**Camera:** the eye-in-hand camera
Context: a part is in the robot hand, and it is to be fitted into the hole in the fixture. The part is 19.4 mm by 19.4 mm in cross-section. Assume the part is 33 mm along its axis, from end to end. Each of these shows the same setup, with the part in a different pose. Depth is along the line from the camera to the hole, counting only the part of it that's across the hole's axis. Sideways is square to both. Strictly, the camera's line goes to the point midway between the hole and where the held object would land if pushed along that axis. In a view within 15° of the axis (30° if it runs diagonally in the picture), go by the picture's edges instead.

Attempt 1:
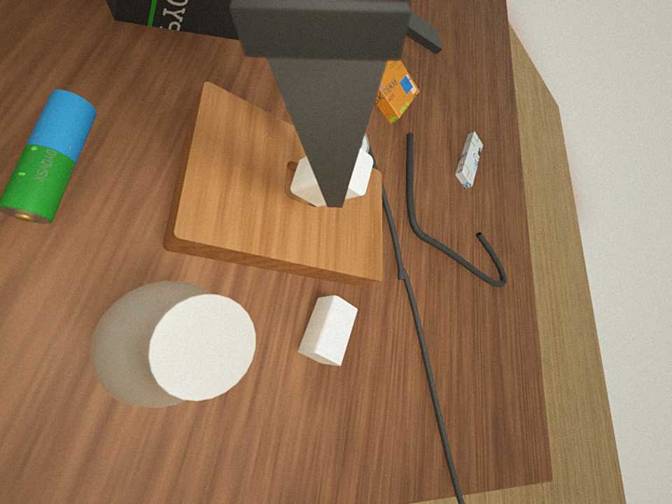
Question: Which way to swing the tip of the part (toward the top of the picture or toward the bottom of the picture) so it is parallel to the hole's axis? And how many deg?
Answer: Down, 7°
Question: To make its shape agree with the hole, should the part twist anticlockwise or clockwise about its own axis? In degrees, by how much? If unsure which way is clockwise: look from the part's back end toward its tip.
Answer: Anticlockwise, 8°
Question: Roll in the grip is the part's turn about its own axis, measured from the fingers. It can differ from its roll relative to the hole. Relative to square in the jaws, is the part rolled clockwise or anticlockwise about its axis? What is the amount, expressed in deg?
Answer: Clockwise, 8°
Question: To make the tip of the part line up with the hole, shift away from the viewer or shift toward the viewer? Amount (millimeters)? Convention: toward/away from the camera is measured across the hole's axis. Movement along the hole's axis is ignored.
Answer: Away, 6.3 mm
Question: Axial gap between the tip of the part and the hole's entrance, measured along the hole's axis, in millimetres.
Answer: 11.6 mm

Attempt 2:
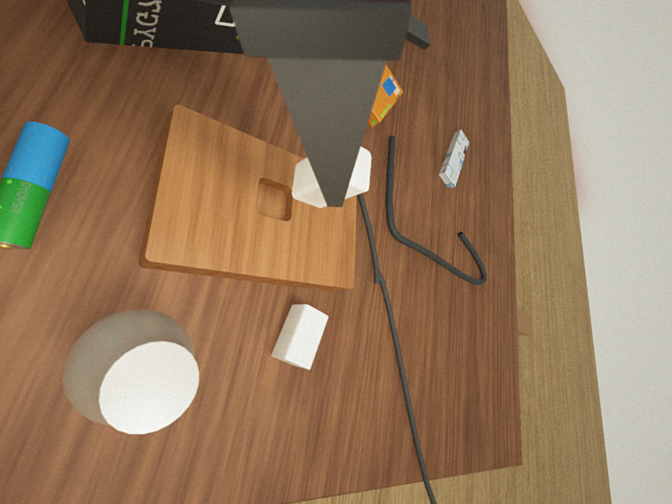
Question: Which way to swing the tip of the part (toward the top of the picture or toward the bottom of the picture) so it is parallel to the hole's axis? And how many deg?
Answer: Down, 2°
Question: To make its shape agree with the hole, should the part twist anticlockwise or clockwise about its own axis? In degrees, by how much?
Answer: Anticlockwise, 2°
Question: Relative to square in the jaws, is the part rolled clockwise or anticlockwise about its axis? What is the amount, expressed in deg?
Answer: 0°
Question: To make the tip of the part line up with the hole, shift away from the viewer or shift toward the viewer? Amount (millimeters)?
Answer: Toward, 2.6 mm
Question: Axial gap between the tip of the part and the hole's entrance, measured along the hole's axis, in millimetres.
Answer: 29.2 mm

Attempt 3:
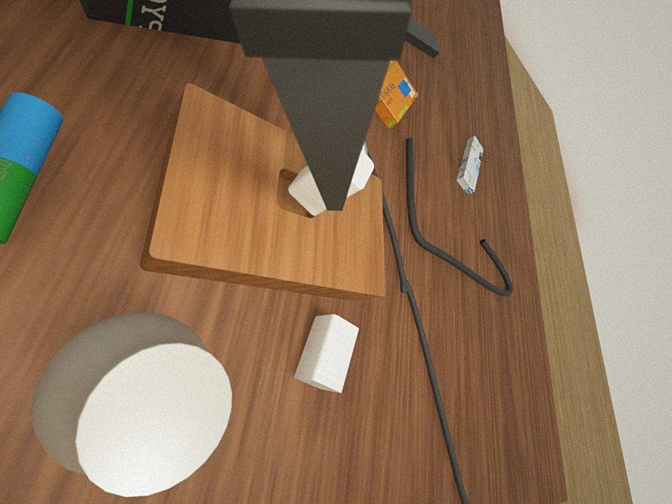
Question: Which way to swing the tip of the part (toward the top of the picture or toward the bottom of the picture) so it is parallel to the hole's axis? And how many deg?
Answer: 0°
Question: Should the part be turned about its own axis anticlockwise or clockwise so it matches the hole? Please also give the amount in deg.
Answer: Anticlockwise, 28°
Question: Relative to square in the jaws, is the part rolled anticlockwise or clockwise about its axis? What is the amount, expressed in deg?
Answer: Clockwise, 28°
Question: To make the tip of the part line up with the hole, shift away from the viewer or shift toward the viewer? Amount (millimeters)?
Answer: Toward, 3.3 mm
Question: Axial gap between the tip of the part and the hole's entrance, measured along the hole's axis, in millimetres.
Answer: 3.8 mm

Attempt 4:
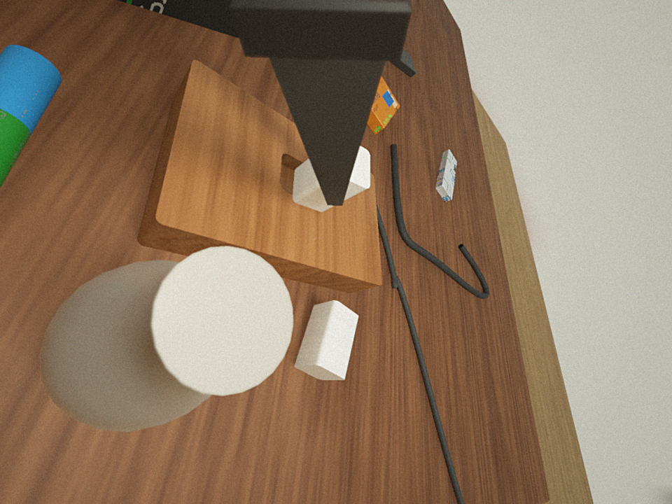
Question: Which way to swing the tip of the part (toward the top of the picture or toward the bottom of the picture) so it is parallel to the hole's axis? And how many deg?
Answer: 0°
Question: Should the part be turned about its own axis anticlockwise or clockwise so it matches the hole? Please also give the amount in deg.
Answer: Clockwise, 1°
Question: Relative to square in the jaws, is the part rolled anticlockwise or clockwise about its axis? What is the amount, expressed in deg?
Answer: 0°
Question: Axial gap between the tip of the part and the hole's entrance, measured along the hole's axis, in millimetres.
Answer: 1.9 mm

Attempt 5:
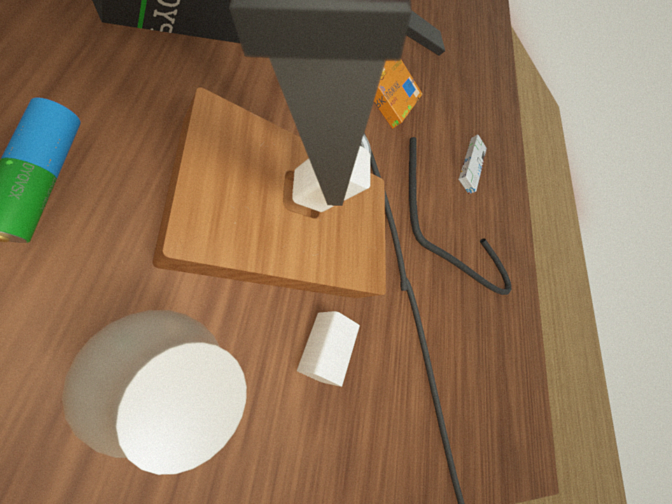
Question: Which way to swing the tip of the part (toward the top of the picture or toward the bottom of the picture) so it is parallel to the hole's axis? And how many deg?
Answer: 0°
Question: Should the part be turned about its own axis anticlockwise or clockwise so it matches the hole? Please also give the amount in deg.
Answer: 0°
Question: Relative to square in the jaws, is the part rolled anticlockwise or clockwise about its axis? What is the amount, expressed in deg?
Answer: 0°
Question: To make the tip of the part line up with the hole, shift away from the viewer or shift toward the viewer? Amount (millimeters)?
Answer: 0.0 mm
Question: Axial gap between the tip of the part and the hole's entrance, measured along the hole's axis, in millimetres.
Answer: 6.1 mm

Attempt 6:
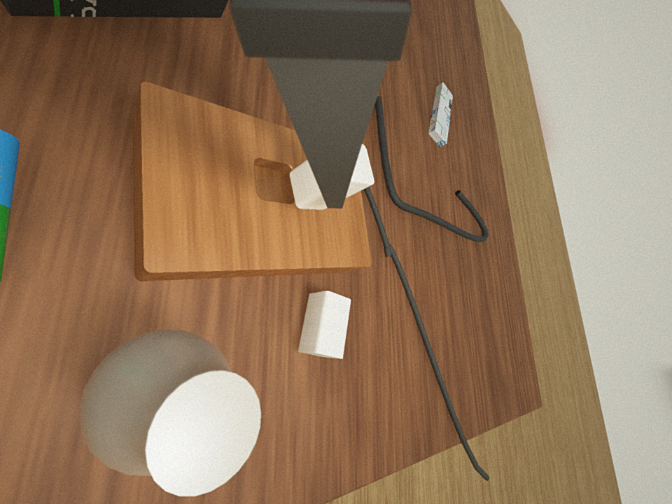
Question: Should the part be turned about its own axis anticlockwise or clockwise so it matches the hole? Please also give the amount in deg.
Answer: Clockwise, 6°
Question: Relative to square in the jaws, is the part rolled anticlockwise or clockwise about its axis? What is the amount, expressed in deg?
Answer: Anticlockwise, 17°
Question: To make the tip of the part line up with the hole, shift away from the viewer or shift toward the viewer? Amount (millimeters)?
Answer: Toward, 4.4 mm
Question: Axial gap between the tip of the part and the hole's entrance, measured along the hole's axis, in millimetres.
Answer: 10.9 mm
